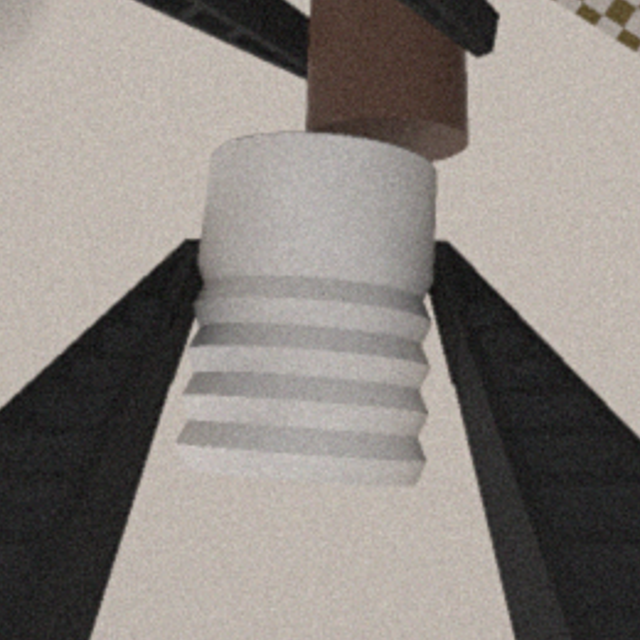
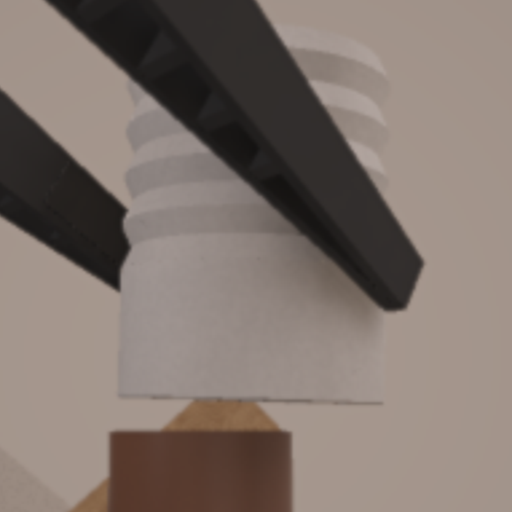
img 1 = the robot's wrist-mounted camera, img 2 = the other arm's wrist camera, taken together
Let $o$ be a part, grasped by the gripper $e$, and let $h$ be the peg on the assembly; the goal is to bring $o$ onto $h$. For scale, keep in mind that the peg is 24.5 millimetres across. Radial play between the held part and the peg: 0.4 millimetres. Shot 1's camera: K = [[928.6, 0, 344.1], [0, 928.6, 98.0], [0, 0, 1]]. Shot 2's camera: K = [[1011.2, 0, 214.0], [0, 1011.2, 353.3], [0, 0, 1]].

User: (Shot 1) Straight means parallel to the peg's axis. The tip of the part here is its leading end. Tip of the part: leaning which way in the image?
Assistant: Right
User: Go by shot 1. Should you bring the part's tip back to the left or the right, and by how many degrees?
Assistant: The left, 2.8°
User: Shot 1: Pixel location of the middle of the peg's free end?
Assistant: (386, 143)
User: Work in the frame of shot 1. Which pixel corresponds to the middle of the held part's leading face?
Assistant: (324, 167)
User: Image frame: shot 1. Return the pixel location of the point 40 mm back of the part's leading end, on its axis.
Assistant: (301, 454)
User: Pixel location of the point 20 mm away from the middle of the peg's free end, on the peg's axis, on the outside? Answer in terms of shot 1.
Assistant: (385, 277)
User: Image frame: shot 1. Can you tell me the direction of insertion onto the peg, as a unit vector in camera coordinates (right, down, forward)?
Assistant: [0.02, -0.94, 0.34]
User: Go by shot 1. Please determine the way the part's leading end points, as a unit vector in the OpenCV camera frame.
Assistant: [0.07, -0.94, 0.34]
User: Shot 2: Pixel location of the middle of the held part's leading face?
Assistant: (249, 401)
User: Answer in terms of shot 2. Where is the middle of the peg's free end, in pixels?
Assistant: (200, 431)
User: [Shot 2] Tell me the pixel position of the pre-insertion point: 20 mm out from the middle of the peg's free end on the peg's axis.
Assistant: (200, 282)
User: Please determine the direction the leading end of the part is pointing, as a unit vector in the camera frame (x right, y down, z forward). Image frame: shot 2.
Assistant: [-0.03, 1.00, -0.05]
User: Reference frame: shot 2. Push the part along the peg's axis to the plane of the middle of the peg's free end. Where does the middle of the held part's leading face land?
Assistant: (249, 430)
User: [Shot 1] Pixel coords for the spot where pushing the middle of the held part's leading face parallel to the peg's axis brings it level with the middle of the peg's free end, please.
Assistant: (324, 143)
